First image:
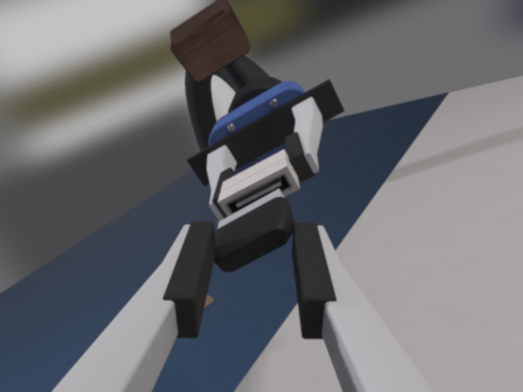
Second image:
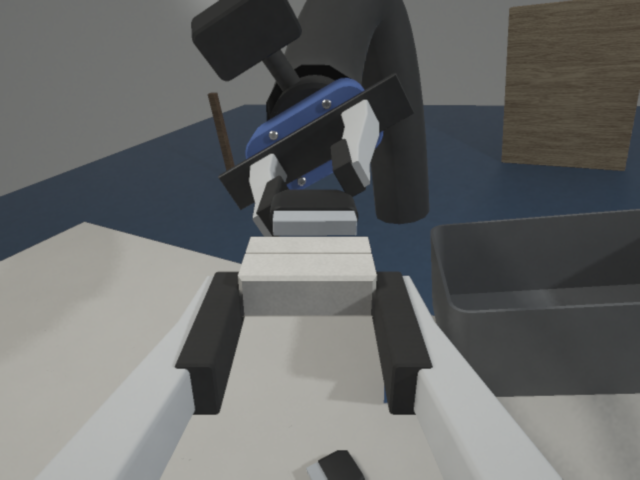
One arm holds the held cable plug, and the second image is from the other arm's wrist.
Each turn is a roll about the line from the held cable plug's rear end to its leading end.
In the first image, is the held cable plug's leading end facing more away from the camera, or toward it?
away
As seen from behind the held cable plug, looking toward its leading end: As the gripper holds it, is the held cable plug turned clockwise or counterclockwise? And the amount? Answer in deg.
31° counterclockwise
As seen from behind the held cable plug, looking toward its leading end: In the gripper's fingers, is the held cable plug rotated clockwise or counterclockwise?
counterclockwise
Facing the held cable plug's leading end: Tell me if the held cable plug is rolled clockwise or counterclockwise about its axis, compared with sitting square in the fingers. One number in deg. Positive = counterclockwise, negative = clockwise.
-31
